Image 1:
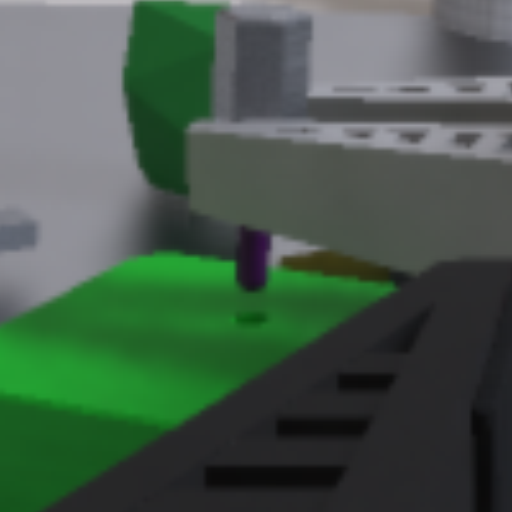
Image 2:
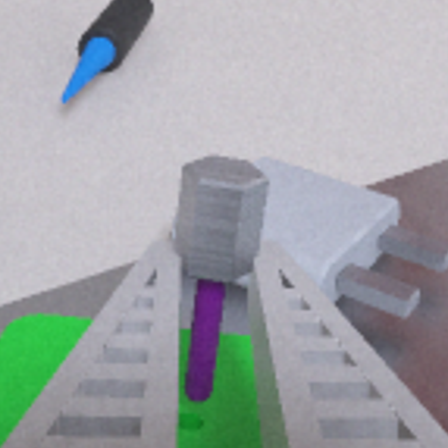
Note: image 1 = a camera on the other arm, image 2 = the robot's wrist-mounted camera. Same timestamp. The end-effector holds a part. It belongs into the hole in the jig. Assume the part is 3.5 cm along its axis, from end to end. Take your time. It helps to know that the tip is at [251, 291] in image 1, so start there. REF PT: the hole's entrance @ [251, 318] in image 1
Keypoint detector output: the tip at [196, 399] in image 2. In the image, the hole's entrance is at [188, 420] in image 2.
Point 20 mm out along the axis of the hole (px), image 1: [248, 161]
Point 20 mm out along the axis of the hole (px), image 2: [198, 292]
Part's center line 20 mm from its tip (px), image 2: [212, 273]
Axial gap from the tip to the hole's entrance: 3.2 mm
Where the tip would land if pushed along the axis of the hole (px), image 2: [195, 419]
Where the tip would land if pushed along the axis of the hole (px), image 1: [251, 316]
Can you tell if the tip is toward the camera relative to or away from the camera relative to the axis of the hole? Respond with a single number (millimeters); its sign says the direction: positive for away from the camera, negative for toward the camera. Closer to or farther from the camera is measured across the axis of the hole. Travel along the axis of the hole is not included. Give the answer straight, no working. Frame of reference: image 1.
1.0
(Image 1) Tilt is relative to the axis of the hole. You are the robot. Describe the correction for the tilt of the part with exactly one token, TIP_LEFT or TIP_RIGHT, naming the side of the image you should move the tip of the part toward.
TIP_RIGHT
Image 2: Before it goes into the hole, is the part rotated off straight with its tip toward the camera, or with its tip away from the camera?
It's rotated with its tip away from the camera.
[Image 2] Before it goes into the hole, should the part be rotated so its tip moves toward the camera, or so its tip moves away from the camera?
It should be rotated so its tip moves toward the camera.
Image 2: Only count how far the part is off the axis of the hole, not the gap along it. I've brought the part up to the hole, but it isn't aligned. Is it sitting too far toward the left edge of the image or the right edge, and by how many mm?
The right edge, 0.9 mm
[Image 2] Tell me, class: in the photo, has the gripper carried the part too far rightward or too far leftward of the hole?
It has carried it too far rightward.
